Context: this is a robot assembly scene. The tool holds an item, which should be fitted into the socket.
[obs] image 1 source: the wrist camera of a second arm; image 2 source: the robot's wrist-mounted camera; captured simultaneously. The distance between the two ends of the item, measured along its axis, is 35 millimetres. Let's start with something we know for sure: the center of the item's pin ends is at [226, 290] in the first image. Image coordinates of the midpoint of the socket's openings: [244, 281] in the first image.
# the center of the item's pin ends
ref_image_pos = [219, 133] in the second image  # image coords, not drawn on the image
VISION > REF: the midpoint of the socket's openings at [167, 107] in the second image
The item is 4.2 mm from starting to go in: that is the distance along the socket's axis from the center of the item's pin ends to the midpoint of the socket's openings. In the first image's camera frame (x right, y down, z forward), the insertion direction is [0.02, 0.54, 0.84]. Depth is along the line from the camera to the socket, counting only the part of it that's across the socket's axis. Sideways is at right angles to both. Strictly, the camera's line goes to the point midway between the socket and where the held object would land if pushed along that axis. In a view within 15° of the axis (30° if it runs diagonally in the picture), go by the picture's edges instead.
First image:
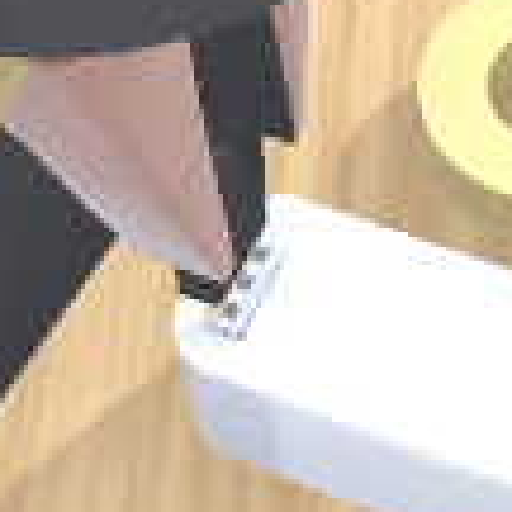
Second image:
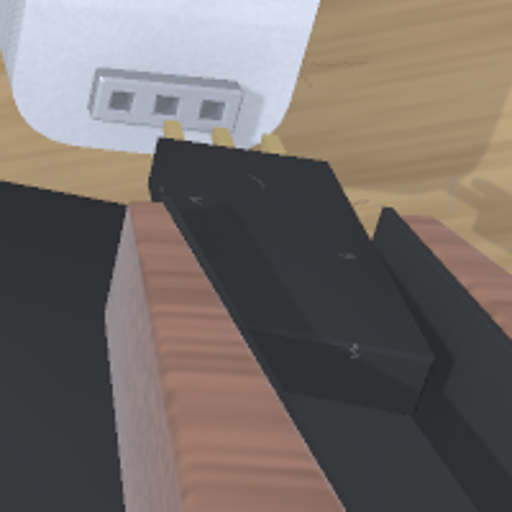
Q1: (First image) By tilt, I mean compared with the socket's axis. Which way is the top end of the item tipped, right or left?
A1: It's tipped right.
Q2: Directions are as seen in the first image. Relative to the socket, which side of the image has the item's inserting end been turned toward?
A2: Left
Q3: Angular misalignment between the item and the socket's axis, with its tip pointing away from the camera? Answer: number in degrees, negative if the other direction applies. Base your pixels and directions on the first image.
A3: -5
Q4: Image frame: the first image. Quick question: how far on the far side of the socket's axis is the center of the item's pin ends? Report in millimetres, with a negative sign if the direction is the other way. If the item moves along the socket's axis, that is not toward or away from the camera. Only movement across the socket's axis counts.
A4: -3.6
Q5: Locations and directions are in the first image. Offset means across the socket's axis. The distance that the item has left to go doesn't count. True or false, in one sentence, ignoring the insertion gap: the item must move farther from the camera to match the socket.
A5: True, it must move farther from the camera.
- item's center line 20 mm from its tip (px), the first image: [219, 201]
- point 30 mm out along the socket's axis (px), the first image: [223, 164]
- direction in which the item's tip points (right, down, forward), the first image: [-0.02, 0.62, 0.78]
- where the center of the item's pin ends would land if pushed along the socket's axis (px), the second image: [207, 112]
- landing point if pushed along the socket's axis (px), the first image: [229, 305]
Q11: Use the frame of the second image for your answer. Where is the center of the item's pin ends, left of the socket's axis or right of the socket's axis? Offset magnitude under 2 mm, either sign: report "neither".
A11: right
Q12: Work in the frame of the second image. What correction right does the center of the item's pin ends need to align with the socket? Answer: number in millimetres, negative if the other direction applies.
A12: -3.6
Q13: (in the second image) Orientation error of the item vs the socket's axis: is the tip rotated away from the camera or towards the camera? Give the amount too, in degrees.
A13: 4 deg away
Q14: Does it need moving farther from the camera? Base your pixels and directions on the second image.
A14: No.
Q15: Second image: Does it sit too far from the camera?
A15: Yes.
